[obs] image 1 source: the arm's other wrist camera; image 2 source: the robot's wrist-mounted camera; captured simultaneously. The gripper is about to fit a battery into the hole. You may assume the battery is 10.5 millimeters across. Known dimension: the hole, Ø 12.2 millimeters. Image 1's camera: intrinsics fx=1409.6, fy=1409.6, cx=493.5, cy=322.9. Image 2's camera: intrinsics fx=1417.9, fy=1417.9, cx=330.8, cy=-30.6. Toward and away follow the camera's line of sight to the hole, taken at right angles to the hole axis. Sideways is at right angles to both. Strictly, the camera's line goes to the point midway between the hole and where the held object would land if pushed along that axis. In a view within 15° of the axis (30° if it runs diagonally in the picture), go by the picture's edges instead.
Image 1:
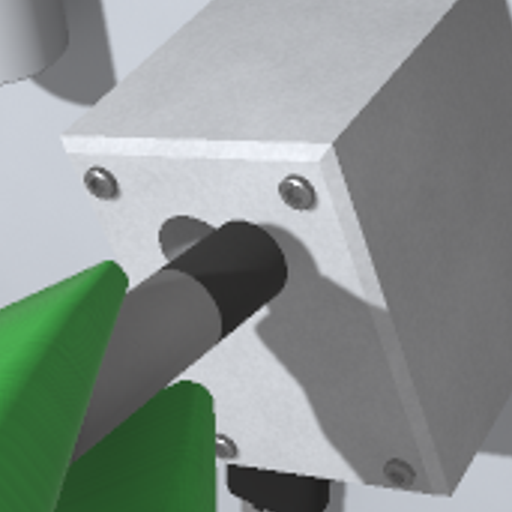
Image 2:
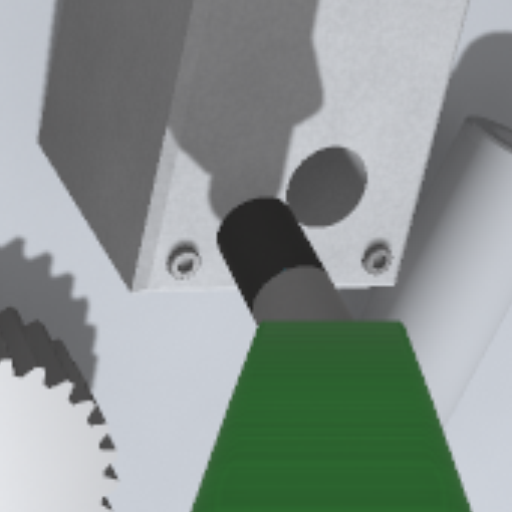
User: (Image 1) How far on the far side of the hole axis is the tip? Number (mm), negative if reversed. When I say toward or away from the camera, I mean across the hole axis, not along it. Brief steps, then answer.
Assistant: Image 1: tip at [251, 258], hole at [200, 255]
Image 2: tip at [254, 227], hole at [327, 187]
Let g be the gap along the axis, d the offset away from image 1's camera, and s the offset to the right in image 1
s ≈ 4.9 mm
In image 1 it looks -3.6 mm out along the axis: 0.79 g + 0.61 d - 0.01 s = -3.6
In image 2 it looks -10.3 mm across the axis (right is positive): 0.98 d + 0.21 s = -10.3
Solving: g = 4.4 mm, d = -11.6 mm
=> -11.6
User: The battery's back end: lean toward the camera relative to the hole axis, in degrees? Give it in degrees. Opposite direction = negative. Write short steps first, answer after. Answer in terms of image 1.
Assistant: Tip at [251, 258]
20 mm back along its center line: [147, 338]
If it were straight, that would be at [158, 367]
The difference has a component of 12.8 px toward the camera
At about 5.17 px/mm, that's 12.8 / 5.17 = 2.5 mm
Its back end leans asin(2.5 / 20) = 7° that way, so its tip points away from the camera
=> 7
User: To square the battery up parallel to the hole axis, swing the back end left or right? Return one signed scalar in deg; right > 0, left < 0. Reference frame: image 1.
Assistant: 8
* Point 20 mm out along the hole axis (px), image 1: [109, 356]
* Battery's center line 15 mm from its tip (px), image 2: [296, 306]
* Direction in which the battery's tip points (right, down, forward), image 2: [-0.38, -0.49, 0.78]
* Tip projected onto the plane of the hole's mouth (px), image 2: [240, 211]
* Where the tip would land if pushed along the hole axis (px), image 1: [270, 237]
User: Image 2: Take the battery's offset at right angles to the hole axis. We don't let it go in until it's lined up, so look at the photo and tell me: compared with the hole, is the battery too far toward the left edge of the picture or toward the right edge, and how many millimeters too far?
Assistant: Toward the left edge, 10.6 mm
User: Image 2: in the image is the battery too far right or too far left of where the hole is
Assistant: too far left
